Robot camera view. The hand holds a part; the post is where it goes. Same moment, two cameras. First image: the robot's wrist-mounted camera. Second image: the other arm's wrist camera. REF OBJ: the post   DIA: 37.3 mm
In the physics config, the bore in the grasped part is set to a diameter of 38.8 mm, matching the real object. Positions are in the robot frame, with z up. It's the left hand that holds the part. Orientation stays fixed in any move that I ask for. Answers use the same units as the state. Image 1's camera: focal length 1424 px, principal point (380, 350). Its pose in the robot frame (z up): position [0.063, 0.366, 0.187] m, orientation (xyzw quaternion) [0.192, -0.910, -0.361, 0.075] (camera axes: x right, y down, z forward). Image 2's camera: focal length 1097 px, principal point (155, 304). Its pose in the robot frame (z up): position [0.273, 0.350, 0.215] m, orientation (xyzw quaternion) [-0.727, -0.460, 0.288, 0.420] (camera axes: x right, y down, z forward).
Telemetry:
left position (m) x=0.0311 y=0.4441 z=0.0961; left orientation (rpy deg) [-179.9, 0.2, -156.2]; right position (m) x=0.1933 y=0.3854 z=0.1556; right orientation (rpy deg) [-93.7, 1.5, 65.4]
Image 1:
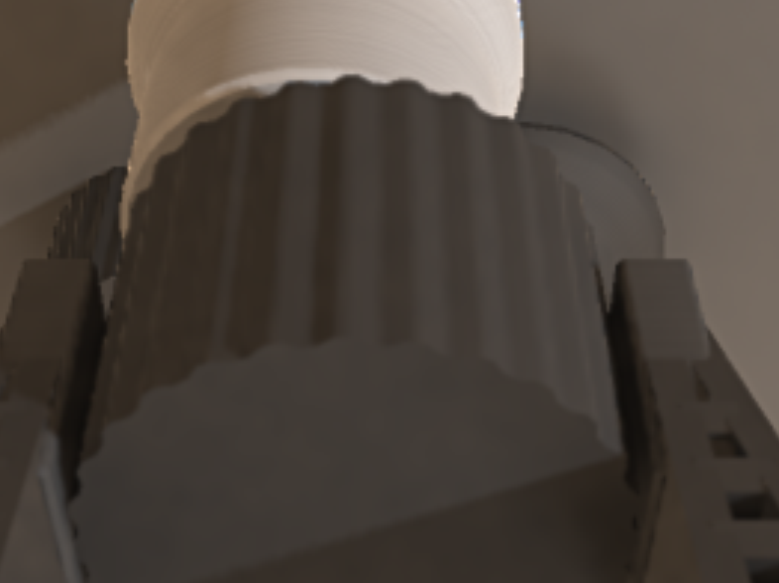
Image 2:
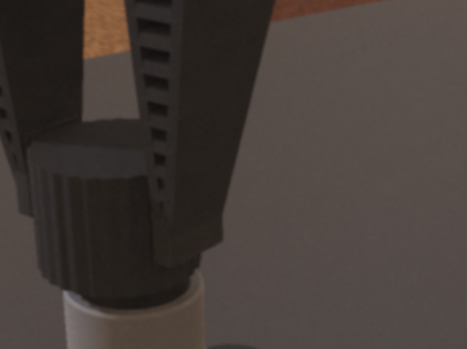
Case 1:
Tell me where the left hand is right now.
x=0.0311 y=0.4441 z=0.0961

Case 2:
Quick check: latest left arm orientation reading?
[-179.9, 0.2, -156.2]

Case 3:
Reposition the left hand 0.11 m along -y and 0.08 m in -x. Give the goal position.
x=-0.0489 y=0.3341 z=0.0961

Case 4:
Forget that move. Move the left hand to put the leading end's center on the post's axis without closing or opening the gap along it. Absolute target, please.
x=0.0349 y=0.4460 z=0.0961
